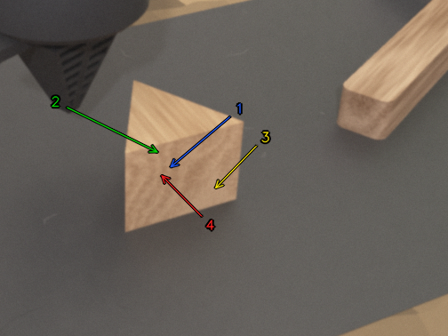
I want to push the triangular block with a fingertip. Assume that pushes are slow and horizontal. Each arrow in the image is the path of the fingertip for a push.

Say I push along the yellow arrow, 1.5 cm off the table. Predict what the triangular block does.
It slides, and turns clockwise by about 50° (seen from above).
